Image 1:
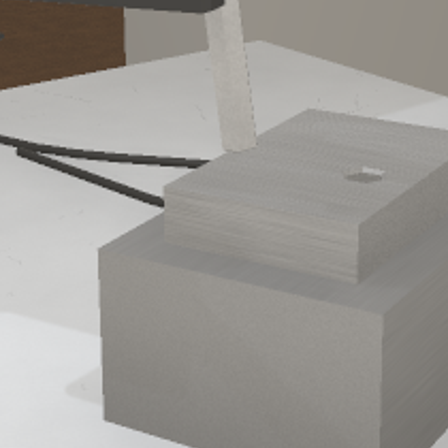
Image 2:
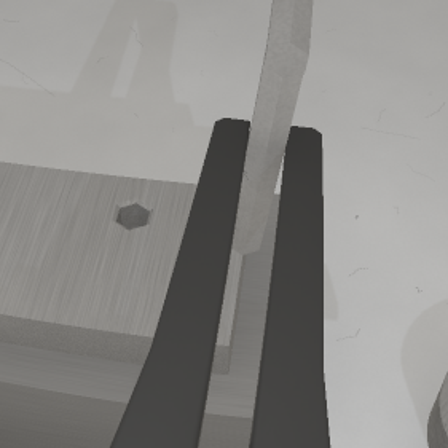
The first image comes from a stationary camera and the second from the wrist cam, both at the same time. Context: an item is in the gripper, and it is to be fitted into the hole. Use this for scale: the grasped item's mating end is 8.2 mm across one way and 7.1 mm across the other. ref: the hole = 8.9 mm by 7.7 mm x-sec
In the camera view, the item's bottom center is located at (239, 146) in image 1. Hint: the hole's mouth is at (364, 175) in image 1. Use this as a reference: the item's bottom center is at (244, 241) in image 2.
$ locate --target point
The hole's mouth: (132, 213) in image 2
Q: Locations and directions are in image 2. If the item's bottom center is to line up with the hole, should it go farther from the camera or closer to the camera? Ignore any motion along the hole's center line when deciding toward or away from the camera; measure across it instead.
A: Farther

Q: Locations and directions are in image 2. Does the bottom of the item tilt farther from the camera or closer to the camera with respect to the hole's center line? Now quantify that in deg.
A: Farther, 5°

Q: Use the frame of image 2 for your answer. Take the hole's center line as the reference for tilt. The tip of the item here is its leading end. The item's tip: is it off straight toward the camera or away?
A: Away, by 5°.

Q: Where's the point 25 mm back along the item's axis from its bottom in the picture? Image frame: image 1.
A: (225, 33)

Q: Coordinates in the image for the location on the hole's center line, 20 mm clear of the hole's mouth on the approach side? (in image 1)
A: (366, 88)

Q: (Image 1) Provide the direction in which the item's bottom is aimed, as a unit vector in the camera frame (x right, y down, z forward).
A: [0.14, 0.93, 0.35]

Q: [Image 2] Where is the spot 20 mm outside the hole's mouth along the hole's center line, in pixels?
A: (126, 158)

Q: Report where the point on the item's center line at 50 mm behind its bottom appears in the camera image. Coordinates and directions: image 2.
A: (279, 85)

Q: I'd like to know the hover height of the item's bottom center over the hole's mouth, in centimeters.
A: 1.27 cm

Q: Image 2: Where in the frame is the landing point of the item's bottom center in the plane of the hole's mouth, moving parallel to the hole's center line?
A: (243, 274)

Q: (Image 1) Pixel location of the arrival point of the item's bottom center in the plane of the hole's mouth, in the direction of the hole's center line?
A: (240, 202)

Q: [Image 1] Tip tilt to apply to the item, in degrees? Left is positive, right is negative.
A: +6°

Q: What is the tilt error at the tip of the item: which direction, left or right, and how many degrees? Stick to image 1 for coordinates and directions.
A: Right, 6°
